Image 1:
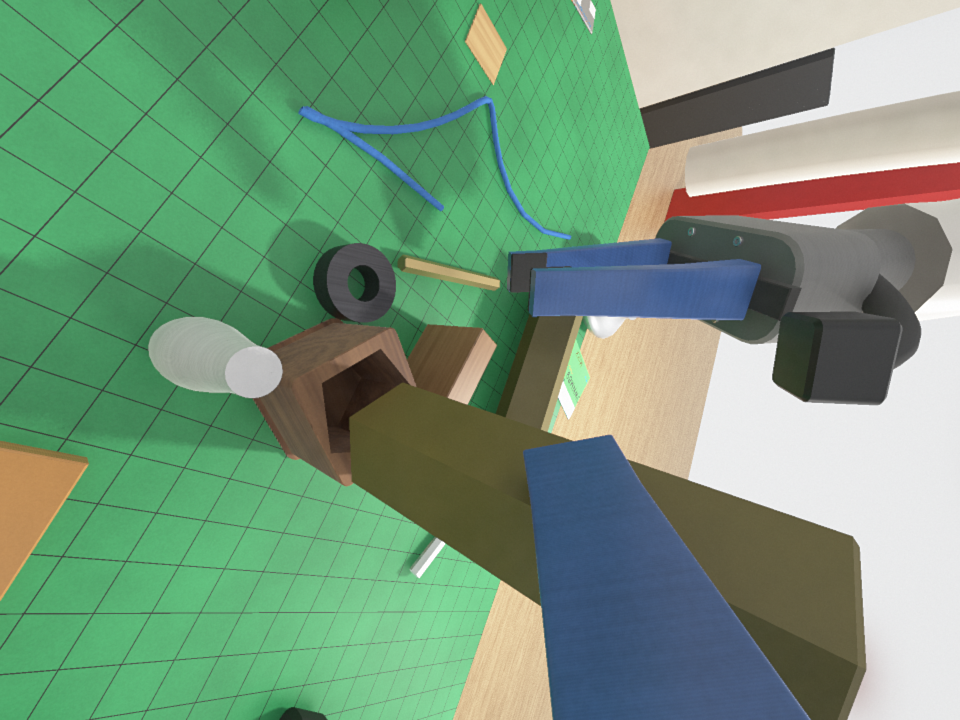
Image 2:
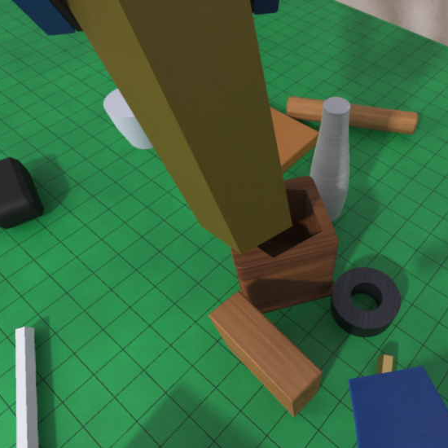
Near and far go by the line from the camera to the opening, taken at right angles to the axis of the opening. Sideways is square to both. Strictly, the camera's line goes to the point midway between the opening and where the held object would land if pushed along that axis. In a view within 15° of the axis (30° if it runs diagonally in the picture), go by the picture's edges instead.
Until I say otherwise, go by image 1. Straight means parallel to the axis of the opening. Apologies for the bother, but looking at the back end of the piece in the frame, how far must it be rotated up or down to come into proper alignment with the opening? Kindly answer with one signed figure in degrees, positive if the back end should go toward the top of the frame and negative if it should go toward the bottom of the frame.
+3°
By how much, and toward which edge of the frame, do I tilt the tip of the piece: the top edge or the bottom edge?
3° toward the bottom edge
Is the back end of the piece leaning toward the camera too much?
No
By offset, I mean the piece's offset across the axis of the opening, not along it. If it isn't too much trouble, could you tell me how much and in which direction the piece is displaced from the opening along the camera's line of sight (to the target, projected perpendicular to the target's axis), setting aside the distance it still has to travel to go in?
9.0 mm away from the camera
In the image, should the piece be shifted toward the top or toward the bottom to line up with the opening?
Toward the top
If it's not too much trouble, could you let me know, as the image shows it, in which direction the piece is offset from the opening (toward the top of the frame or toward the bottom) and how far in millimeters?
Toward the bottom of the frame, 8.0 mm
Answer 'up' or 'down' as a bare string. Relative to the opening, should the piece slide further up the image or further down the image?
up
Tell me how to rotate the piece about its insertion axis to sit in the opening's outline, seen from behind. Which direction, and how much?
Counterclockwise, 2 degrees
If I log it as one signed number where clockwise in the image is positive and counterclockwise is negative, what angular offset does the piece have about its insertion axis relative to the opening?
2°
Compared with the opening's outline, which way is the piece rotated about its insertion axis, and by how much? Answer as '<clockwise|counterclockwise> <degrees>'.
clockwise 2
